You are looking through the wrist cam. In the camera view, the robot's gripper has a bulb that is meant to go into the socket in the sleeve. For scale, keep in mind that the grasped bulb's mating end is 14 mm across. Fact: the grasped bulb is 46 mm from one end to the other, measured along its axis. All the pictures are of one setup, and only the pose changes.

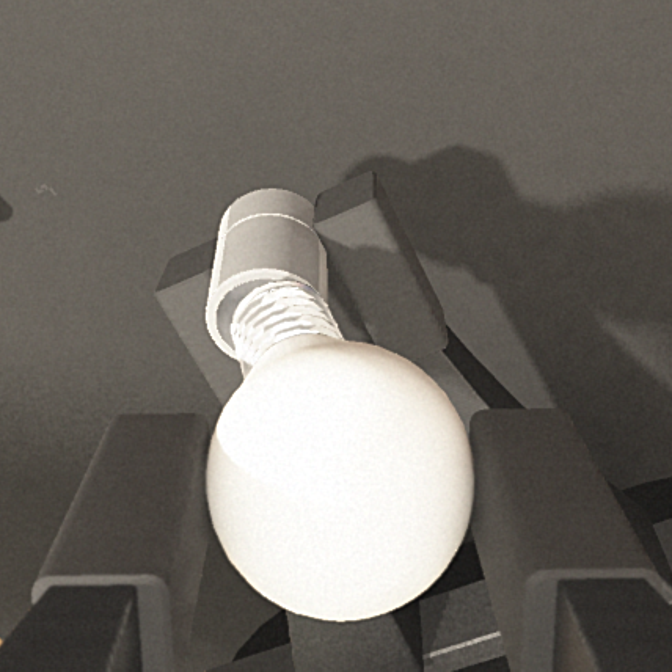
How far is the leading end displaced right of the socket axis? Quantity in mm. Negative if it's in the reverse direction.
1.7

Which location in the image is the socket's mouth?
(266, 320)

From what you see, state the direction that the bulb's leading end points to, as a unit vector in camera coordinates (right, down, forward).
[-0.25, -0.44, 0.86]

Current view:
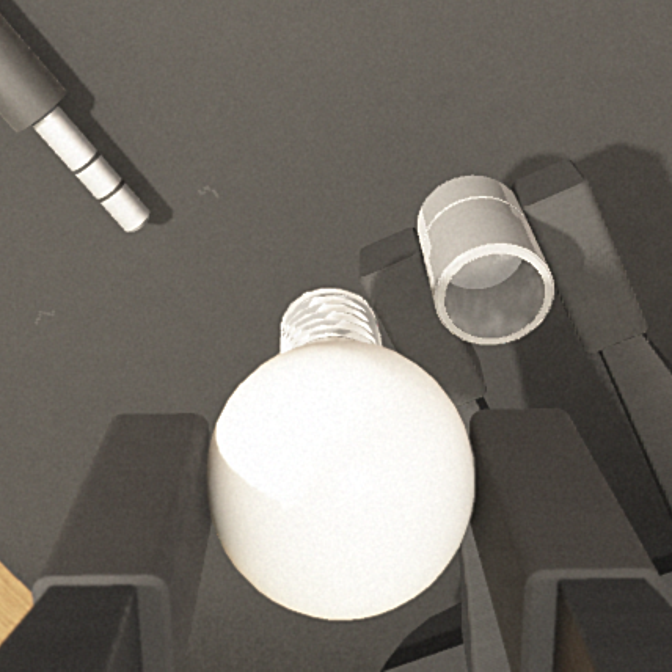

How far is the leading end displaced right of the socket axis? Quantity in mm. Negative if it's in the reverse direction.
-24.2

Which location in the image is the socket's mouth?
(494, 297)

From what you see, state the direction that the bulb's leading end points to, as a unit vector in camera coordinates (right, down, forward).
[-0.03, -0.39, 0.92]

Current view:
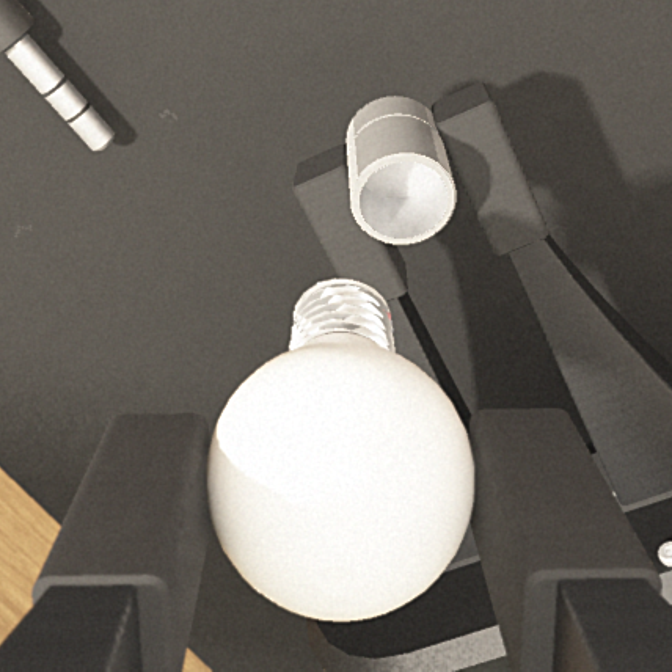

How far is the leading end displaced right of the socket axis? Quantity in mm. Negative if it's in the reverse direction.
-11.1

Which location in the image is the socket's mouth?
(403, 201)

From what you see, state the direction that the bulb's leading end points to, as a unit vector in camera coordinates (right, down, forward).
[0.03, -0.44, 0.90]

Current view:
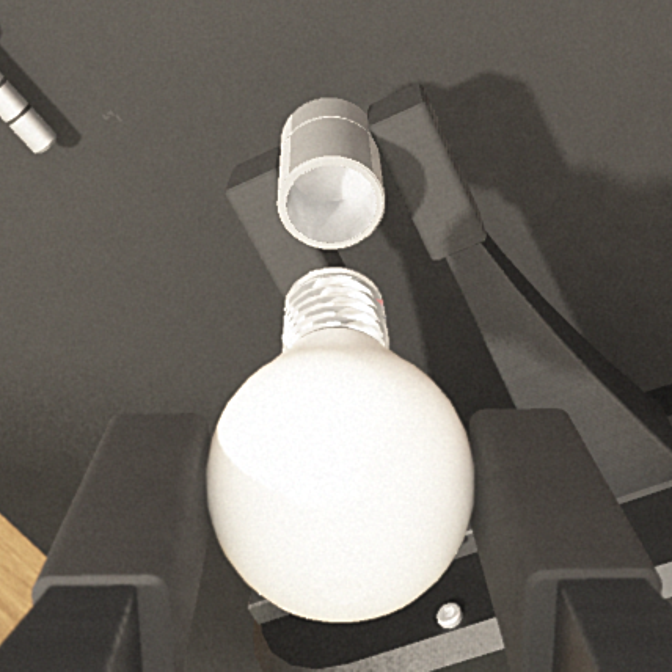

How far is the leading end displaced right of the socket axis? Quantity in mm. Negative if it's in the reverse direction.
0.0

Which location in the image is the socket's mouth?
(331, 205)

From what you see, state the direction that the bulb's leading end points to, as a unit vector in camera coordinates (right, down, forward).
[-0.01, -0.51, 0.86]

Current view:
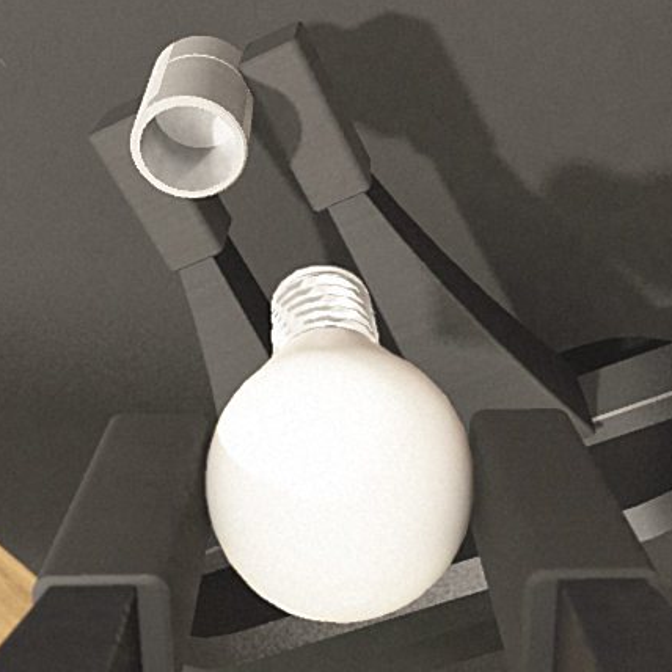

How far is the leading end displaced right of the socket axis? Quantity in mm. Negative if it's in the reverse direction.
21.3

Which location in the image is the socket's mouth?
(188, 149)

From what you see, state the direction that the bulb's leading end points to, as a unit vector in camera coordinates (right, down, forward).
[-0.06, -0.52, 0.85]

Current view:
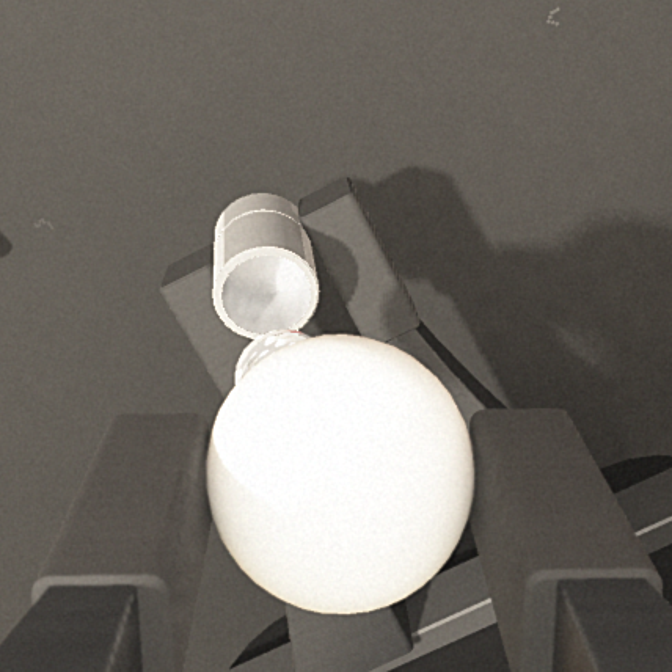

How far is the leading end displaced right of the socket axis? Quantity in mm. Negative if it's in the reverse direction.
1.4

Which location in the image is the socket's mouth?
(266, 295)

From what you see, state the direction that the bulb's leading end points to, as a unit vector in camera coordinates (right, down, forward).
[-0.24, -0.16, 0.96]

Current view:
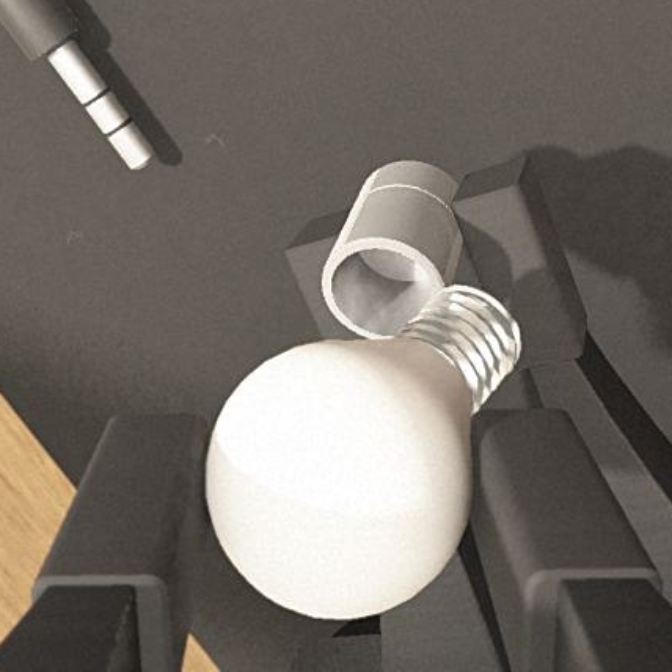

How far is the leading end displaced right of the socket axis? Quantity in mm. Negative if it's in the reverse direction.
13.5

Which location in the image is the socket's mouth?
(382, 293)

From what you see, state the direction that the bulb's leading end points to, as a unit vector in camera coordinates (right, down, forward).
[0.60, -0.42, 0.68]

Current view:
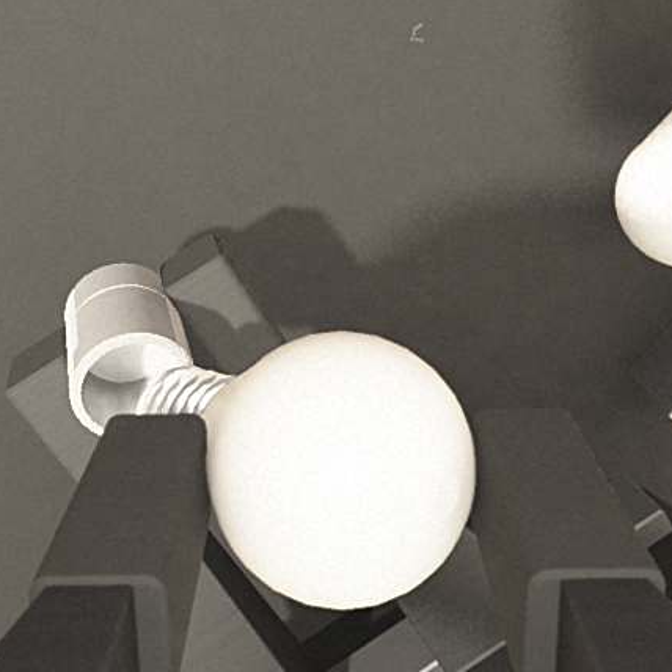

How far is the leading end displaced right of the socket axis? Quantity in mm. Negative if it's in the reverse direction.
4.5

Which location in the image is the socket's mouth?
(134, 389)

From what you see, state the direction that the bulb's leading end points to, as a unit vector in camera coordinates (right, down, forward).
[-0.70, -0.01, 0.71]
